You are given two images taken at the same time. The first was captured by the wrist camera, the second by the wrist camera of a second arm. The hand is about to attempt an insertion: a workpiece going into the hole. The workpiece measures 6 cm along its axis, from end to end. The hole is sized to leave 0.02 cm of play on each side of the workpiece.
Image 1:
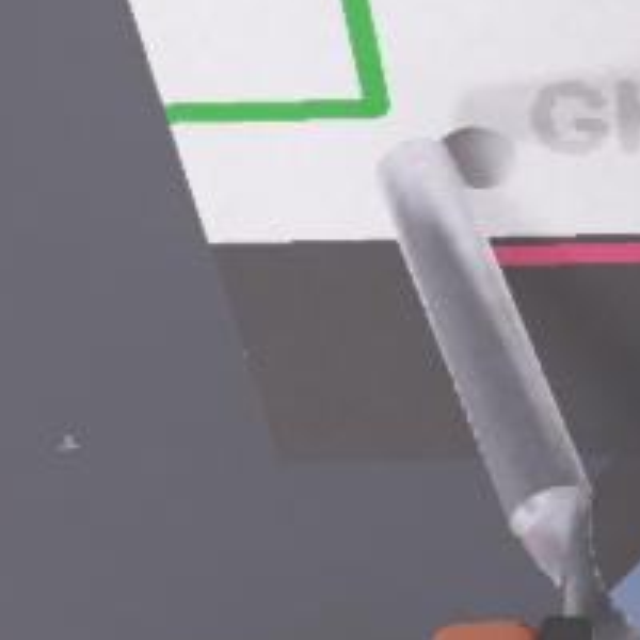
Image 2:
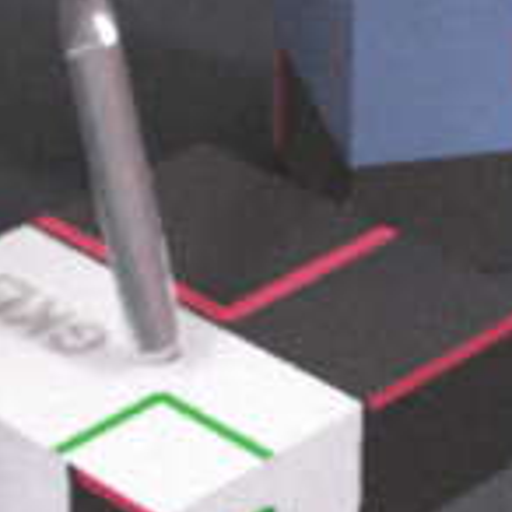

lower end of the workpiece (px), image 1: (411, 162)
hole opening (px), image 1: (477, 158)
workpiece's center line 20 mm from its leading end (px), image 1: (515, 421)
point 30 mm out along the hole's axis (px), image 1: (452, 561)
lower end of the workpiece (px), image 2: (157, 350)
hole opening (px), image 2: (151, 351)
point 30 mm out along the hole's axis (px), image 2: (149, 42)
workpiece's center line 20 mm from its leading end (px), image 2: (109, 124)
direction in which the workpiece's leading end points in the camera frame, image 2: [0.21, 0.97, 0.13]
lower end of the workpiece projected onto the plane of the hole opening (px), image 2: (157, 379)
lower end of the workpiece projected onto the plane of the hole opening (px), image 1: (414, 127)

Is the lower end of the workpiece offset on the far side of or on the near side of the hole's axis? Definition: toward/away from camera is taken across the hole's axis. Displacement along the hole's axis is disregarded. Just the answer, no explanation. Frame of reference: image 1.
near side

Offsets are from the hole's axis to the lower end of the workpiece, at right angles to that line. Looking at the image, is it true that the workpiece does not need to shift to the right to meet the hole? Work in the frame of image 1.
No

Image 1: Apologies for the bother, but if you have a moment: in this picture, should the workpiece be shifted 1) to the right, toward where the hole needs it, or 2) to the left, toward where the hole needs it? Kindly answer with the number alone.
1

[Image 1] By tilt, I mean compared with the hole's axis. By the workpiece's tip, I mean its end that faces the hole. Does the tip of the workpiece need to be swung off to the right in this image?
Yes.

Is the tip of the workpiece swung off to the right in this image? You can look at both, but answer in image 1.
No.

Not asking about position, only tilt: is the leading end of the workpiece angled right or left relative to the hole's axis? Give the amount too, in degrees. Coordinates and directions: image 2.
right, 11 degrees

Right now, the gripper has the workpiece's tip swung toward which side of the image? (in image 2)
Right
